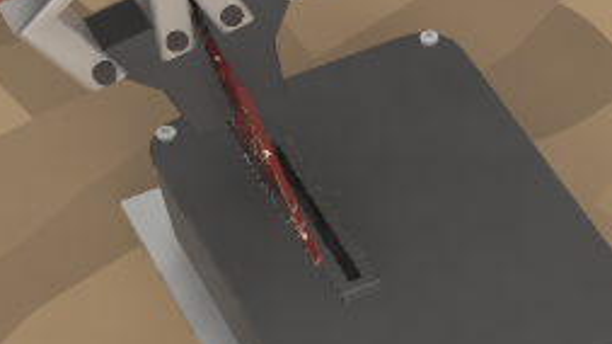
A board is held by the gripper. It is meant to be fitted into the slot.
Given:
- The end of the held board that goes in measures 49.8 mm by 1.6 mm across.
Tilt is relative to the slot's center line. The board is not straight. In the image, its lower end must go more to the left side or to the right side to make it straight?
left
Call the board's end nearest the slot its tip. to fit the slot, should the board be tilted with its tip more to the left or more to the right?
left
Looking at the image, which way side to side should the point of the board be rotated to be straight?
Left
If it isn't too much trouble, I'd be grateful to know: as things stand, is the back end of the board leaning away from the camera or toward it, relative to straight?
Away
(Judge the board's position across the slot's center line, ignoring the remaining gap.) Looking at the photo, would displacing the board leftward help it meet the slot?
No
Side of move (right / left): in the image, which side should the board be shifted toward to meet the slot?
Right
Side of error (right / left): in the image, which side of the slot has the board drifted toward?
Left
